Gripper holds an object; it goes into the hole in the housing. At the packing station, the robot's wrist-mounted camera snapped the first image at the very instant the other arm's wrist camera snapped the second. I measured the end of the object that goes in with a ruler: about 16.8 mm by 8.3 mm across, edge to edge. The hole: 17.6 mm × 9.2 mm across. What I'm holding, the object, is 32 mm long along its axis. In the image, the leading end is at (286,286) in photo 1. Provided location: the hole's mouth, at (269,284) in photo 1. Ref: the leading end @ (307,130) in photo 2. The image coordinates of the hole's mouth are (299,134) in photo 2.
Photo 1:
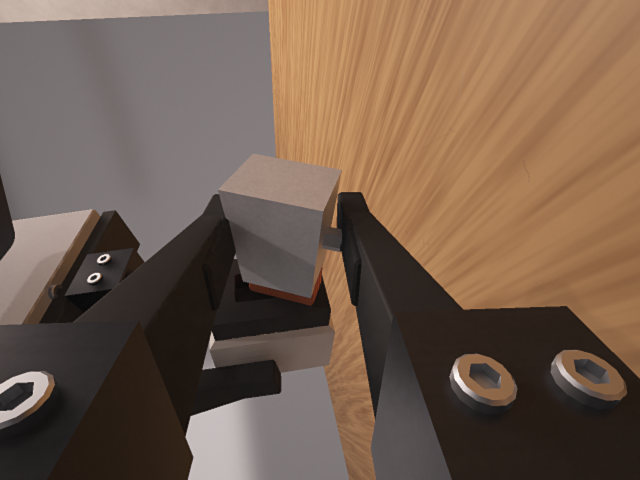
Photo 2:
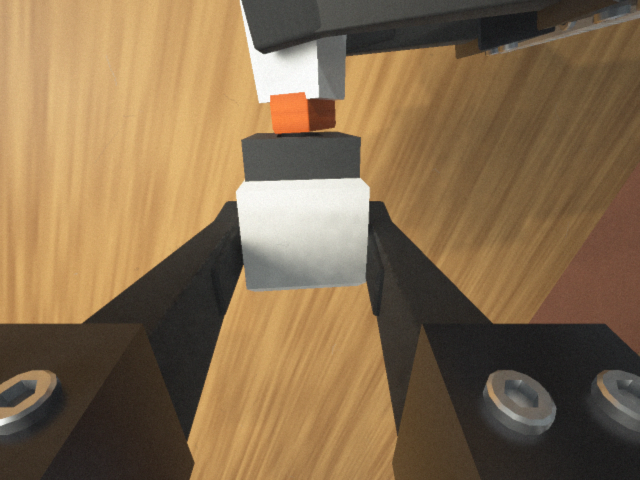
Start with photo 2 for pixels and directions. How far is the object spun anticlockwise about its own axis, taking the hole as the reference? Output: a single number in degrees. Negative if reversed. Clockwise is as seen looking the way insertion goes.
-26.3
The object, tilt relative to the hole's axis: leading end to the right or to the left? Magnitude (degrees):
2.8 deg right
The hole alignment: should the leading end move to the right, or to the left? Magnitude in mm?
1.7 mm left
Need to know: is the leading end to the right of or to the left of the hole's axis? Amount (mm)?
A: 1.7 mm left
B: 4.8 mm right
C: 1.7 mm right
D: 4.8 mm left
C
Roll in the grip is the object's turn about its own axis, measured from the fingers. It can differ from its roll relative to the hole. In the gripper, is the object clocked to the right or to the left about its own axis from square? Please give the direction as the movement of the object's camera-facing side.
Left
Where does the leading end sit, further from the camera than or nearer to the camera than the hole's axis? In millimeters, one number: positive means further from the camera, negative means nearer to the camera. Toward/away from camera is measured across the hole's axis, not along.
4.3
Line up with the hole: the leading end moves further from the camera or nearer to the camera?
Nearer
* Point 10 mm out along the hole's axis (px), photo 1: (267,258)
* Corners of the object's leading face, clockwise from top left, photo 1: (263,268), (319,282), (311,305), (251,290)
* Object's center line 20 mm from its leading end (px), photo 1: (284,225)
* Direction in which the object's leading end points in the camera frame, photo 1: [-0.06, 0.75, 0.66]
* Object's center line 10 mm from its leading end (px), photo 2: (303,80)
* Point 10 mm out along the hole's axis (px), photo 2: (297,82)
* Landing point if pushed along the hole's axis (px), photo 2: (307,133)
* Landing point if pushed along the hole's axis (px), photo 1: (286,288)
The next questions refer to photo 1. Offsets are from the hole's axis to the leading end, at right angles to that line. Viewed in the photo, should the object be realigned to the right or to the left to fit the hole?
Left
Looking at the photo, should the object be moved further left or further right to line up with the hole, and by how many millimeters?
Further left, 4.3 mm
